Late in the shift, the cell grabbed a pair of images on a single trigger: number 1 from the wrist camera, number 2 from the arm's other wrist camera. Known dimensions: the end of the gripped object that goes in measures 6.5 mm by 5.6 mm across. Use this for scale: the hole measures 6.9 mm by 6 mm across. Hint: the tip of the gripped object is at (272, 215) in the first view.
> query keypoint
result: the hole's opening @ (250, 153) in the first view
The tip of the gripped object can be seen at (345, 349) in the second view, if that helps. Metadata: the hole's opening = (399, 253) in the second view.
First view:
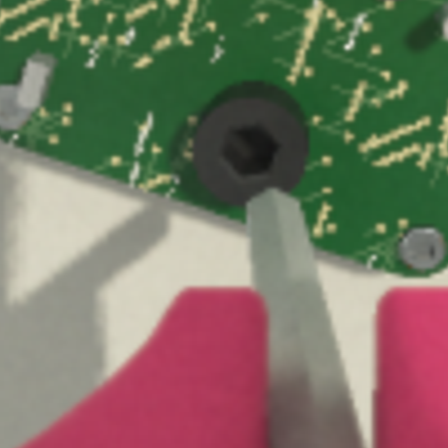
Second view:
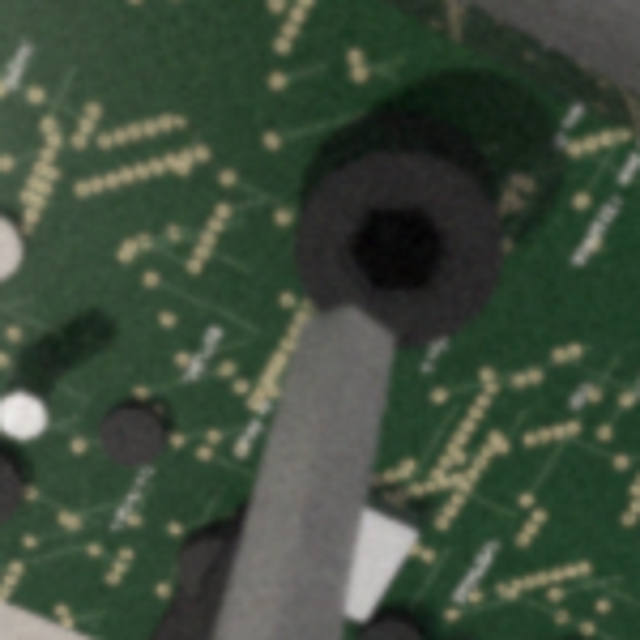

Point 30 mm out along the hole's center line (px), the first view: (232, 246)
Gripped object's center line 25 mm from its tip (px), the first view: (286, 290)
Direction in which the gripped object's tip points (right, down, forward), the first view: [-0.09, -0.37, 0.93]
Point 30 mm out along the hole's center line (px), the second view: (402, 463)
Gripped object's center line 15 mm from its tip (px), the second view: (313, 489)
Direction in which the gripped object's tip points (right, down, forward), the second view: [0.09, -0.60, 0.80]
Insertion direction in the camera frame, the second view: [-0.01, -0.53, 0.85]
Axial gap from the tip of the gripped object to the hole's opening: 18.6 mm
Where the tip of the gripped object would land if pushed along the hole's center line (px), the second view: (349, 232)
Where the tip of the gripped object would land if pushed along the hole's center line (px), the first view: (278, 162)

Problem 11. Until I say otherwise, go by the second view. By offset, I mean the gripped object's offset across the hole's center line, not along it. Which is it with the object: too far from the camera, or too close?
Too close to the camera, 1.5 mm.

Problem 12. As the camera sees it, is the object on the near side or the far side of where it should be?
the near side

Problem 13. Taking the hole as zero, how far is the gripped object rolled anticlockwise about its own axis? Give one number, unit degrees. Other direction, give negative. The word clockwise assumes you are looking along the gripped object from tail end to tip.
20

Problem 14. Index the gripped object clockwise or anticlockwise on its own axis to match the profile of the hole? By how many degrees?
Clockwise, 20 deg

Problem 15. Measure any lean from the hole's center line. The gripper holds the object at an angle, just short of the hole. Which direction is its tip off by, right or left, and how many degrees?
Right, 6 degrees

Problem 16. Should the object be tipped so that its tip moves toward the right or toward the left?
Its tip should move toward the left.

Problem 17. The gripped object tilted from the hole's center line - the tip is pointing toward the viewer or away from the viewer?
Toward

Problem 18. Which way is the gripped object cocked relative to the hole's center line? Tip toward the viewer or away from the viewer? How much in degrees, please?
Toward, 5 deg

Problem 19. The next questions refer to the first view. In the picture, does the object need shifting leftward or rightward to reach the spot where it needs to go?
It needs shifting leftward.
